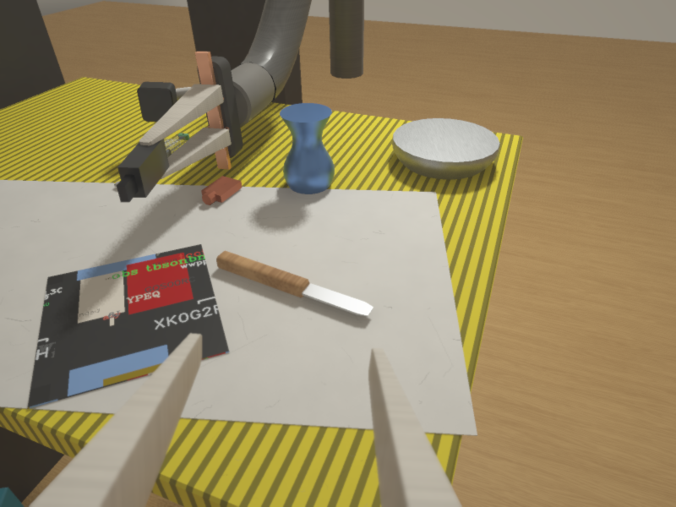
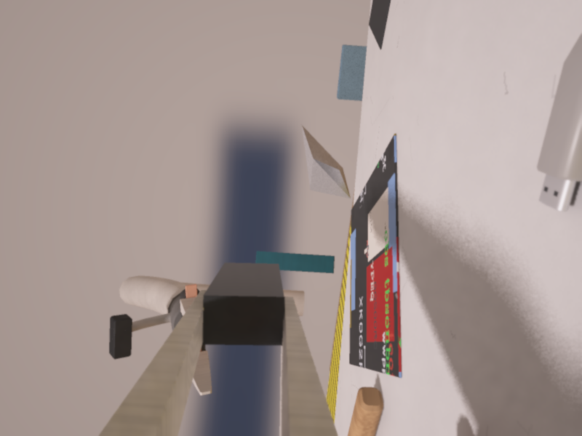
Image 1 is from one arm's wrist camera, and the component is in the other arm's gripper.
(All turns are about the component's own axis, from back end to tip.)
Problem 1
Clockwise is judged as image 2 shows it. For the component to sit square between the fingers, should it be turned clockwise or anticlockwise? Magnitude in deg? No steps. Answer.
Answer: 3° clockwise
